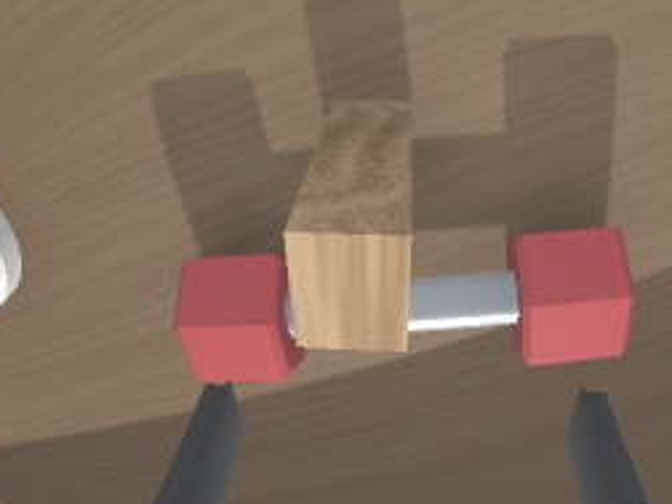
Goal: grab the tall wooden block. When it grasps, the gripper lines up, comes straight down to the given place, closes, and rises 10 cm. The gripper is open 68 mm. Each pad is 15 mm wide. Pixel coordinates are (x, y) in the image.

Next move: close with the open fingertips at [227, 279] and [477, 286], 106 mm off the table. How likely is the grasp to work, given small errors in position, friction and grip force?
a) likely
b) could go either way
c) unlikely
b
